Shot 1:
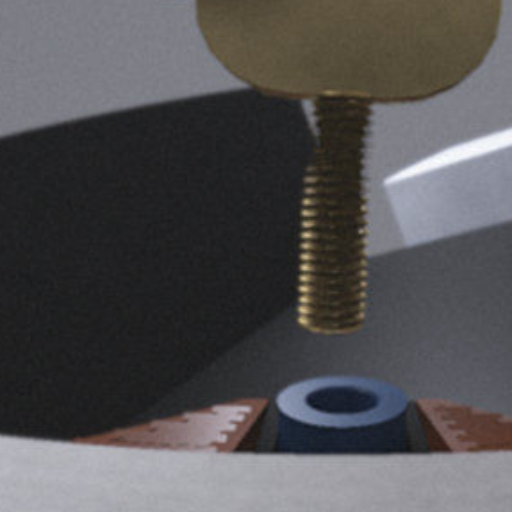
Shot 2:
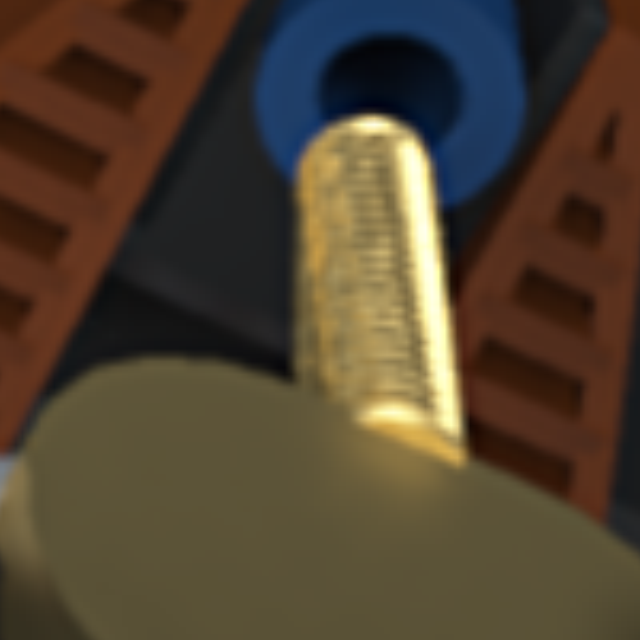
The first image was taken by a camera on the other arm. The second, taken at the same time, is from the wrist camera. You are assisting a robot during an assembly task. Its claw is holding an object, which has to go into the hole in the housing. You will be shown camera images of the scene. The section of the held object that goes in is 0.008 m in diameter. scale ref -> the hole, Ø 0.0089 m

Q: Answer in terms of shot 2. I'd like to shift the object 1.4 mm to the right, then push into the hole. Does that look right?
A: Not yet. Tilt the object's back end 2 deg to the left, pivoting on its tip. Then make that move, and guide it straight in.
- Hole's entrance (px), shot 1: (342, 399)
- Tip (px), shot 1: (331, 325)
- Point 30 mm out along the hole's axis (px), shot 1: (342, 157)
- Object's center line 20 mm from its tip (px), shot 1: (339, 158)
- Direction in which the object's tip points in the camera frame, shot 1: [-0.05, 0.98, 0.20]
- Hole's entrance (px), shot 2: (390, 102)
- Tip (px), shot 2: (365, 175)
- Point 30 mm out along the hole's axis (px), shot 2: (389, 378)
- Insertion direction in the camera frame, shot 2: [0.01, -0.44, 0.90]
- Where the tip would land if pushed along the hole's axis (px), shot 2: (367, 98)
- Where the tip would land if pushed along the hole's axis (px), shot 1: (331, 400)

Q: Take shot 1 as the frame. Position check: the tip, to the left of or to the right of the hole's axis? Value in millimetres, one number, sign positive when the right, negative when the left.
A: -1.4

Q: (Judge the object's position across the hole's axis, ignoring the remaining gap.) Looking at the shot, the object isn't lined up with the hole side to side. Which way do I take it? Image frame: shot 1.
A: Right

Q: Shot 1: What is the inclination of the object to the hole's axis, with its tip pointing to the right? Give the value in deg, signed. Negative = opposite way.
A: -3
